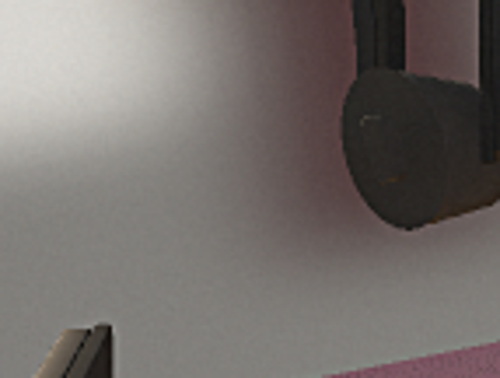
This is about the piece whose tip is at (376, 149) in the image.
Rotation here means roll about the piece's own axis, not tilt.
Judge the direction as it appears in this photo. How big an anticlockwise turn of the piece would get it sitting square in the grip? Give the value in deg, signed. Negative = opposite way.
-16.6
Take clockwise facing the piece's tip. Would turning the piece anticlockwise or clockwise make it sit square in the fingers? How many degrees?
16.6 degrees clockwise
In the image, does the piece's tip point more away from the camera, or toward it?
Toward
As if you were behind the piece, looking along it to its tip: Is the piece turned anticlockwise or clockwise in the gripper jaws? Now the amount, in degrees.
16.6 degrees clockwise
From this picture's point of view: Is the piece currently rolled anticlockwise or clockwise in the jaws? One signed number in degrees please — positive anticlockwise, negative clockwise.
16.6
